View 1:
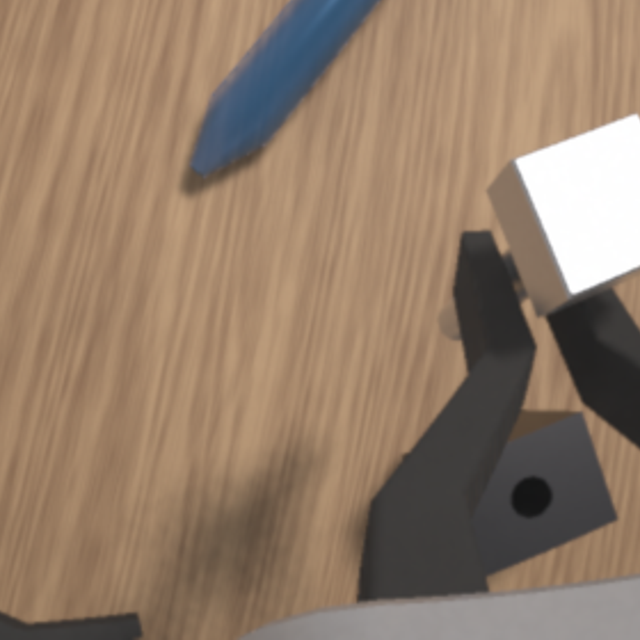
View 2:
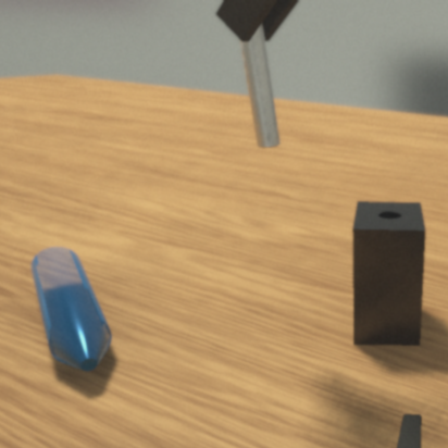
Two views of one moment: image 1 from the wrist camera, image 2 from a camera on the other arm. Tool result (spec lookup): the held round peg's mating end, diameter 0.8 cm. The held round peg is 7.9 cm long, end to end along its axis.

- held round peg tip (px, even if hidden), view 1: (458, 320)
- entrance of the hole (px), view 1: (531, 497)
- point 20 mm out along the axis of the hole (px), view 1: (561, 506)
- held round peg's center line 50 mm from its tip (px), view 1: (535, 260)
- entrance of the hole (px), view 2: (389, 214)
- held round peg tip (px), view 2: (269, 146)
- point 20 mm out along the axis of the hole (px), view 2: (390, 165)
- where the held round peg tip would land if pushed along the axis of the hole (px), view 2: (274, 220)
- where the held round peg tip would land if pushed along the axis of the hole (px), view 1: (429, 330)
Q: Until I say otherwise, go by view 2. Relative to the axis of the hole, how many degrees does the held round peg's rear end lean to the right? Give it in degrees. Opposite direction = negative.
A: -5.1
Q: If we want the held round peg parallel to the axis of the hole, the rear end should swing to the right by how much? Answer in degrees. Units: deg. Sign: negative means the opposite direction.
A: 5.1
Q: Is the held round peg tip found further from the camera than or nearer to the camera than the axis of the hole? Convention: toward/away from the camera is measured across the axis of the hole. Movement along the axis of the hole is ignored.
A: nearer
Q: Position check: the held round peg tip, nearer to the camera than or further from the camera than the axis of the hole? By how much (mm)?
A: nearer, 5.1 mm
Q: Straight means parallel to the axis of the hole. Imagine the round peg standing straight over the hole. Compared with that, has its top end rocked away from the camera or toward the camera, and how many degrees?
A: Away from the camera, 2.2 degrees.
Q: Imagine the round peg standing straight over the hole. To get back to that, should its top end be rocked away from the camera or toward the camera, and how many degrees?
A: Toward the camera, 2.2 degrees.
